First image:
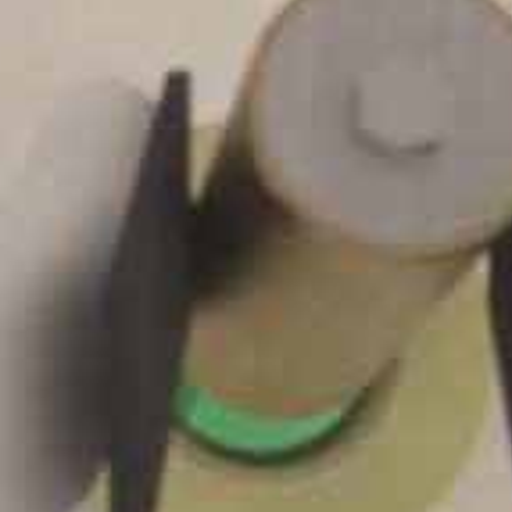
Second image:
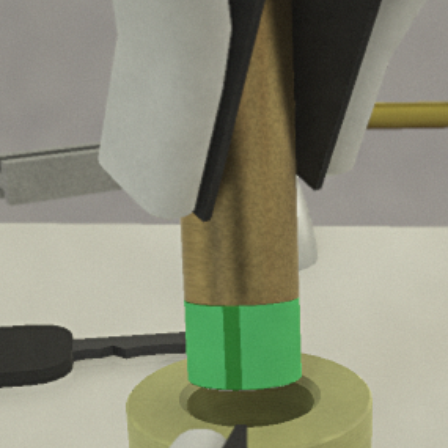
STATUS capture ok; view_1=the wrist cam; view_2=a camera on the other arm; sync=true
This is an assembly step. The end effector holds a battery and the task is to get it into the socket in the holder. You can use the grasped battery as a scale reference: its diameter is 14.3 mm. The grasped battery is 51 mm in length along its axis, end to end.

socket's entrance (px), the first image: (267, 345)
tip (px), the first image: (257, 341)
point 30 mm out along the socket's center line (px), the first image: (267, 321)
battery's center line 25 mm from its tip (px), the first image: (316, 246)
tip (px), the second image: (245, 379)
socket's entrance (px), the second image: (250, 395)
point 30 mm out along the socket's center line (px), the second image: (242, 163)
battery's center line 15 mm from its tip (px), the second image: (240, 261)
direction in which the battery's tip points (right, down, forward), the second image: [0.01, 0.98, 0.21]
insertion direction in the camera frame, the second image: [-0.03, 0.91, 0.41]
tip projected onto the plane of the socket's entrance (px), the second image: (245, 396)
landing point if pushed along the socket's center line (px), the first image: (257, 343)

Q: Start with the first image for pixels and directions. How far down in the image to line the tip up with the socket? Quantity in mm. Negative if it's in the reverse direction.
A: 0.1

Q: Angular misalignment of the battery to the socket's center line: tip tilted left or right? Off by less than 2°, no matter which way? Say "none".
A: left

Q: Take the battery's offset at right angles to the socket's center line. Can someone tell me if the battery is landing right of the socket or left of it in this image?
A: It's landing left of it.

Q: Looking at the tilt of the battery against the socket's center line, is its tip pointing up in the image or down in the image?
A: down

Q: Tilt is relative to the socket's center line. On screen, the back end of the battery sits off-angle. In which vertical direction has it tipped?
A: Up
